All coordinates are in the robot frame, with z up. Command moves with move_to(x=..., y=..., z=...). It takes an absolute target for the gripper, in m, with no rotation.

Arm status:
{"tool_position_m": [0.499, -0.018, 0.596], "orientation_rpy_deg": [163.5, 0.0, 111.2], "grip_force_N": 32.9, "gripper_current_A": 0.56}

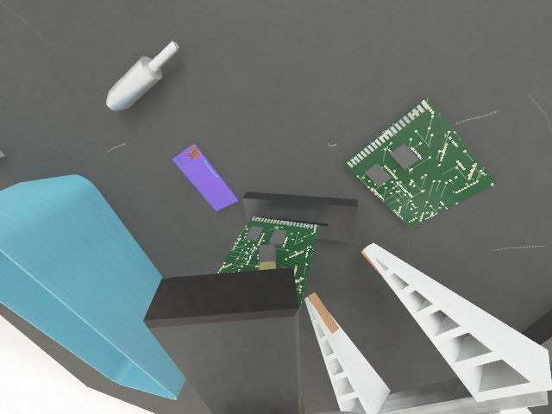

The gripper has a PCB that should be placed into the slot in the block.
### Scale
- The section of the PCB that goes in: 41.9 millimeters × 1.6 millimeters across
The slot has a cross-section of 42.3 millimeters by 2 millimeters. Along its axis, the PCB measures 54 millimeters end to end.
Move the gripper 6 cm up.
move_to(x=0.499, y=-0.018, z=0.656)

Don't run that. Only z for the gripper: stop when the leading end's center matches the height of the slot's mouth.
move_to(x=0.499, y=-0.018, z=0.594)
